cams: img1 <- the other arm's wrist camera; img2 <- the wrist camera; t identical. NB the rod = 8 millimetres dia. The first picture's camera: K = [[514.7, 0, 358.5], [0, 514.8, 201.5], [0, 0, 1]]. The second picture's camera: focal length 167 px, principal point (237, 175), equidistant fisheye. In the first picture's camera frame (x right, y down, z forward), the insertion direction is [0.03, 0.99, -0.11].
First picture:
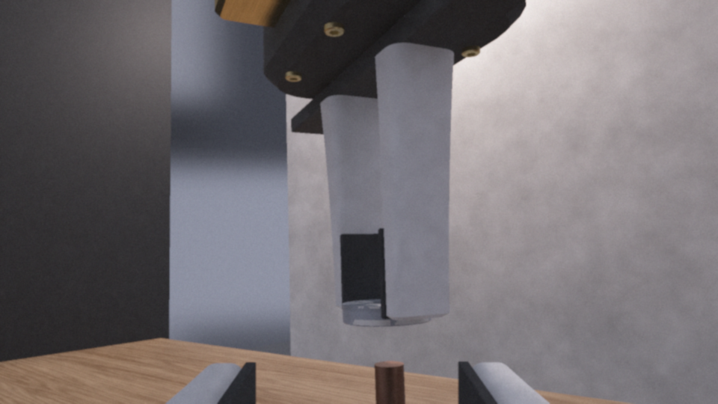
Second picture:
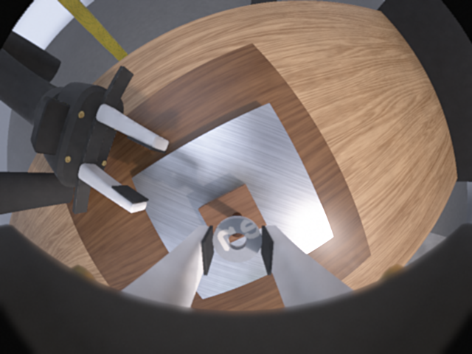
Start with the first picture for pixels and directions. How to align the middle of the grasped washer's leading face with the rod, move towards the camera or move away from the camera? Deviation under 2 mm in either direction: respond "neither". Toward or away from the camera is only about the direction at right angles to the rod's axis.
neither
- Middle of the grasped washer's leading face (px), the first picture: (386, 321)
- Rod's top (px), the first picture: (389, 364)
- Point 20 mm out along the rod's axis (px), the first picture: (386, 288)
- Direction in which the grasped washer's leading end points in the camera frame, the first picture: [0.04, 0.99, -0.11]
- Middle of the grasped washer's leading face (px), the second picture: (237, 238)
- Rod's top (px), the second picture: (237, 231)
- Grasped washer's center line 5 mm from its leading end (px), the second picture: (237, 241)
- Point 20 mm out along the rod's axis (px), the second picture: (237, 244)
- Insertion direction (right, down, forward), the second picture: [0.00, 0.00, 1.00]
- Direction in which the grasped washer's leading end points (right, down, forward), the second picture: [-0.01, 0.01, 1.00]
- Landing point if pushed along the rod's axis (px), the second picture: (237, 231)
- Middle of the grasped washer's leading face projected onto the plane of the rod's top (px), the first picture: (388, 364)
